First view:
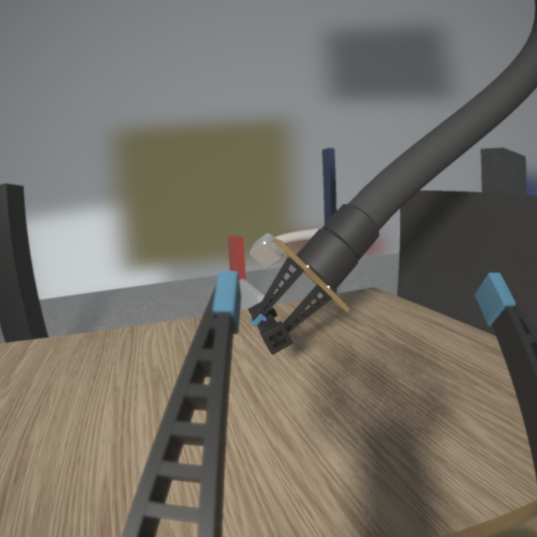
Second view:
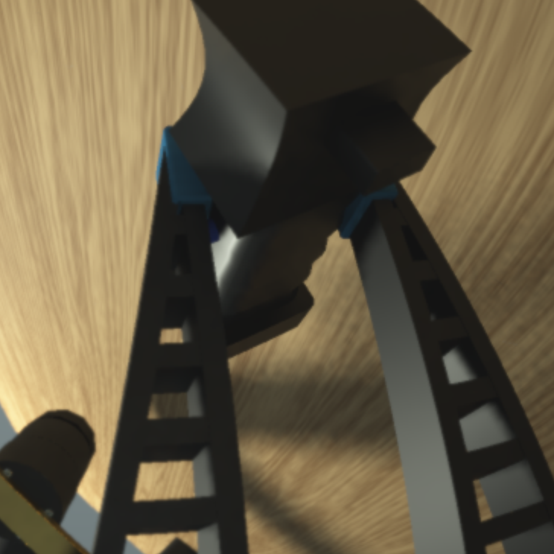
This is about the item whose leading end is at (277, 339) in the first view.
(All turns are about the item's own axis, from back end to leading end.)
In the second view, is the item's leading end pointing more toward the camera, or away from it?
away
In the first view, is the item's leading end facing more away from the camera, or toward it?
toward
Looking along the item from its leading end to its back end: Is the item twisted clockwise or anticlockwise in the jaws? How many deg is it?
20.8° clockwise
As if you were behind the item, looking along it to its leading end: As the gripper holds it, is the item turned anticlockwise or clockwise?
anticlockwise
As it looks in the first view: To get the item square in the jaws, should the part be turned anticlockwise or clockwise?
anticlockwise
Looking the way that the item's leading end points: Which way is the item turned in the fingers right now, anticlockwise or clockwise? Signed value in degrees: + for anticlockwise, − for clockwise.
+20.8
